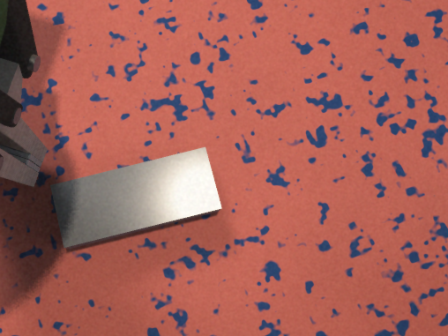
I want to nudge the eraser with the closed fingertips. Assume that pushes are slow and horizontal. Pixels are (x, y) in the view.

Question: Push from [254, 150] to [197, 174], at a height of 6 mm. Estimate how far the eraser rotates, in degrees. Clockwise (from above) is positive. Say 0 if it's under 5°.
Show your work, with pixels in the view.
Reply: In the view, it goes mostly left.
The center of mass is at [136, 198].
The push's line passes through the center of mass.
Pushing left, through the center of mass, slides it with almost no turn.
Answer: 0
